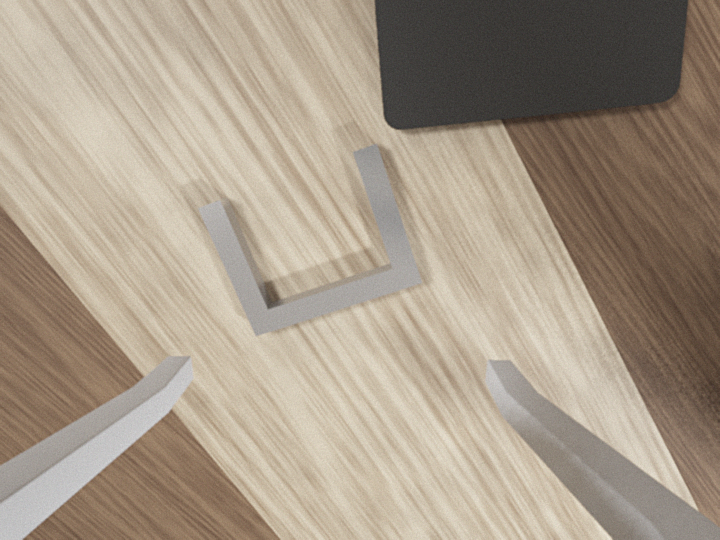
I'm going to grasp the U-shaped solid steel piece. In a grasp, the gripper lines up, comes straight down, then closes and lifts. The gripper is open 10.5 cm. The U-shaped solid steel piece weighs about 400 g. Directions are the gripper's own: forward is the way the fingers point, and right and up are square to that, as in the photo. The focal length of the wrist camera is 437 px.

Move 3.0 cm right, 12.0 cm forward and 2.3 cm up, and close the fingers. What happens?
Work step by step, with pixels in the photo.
Open fingertips: [314, 236] and [488, 238]
Their height above the table: 0.8 cm
Way in: clear.
The fingers overlap it by 0.6 cm from their tips.
Width at the pads: 1.7 cm
Once gripped, the pads press on it about 15° from head-on.
Weight: about 400 g
Center of mass: [320, 260], 4.8 cm horizontally from the middle of where it's gripped
That's more twist than the pads can resist.
Answer: It swings in the fingers, since they grip too far from its center of mass.
